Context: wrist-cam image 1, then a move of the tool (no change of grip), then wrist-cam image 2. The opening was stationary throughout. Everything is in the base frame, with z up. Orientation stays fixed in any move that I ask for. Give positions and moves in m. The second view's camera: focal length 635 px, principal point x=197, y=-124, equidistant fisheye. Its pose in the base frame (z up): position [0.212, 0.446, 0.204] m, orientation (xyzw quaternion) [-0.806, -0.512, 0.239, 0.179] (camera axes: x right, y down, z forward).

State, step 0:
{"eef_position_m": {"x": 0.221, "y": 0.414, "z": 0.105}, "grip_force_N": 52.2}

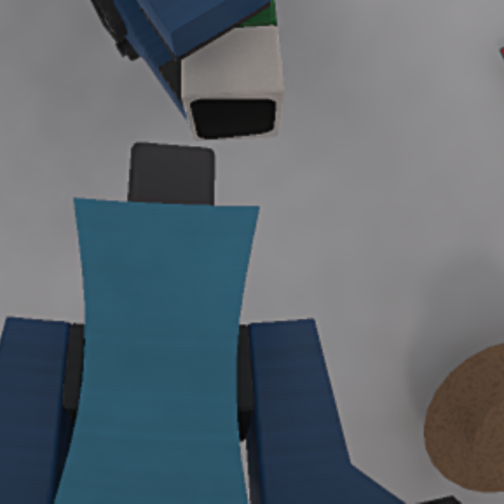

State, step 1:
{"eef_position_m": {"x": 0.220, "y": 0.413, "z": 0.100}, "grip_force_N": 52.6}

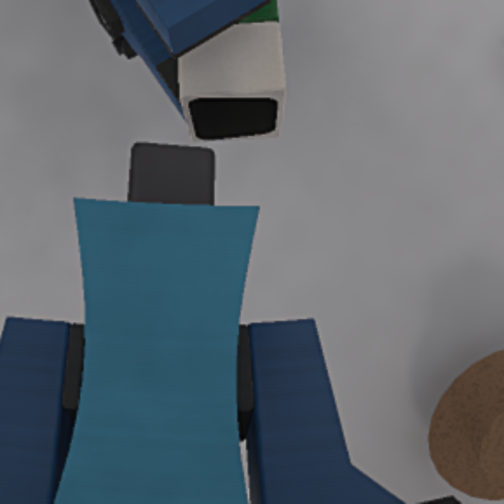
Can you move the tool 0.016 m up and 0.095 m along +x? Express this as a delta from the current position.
{"x": 0.095, "y": 0.000, "z": 0.016}
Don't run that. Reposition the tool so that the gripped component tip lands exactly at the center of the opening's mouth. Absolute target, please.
{"x": 0.215, "y": 0.424, "z": 0.088}
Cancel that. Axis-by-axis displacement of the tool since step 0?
{"x": -0.001, "y": -0.001, "z": -0.005}
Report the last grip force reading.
52.6 N
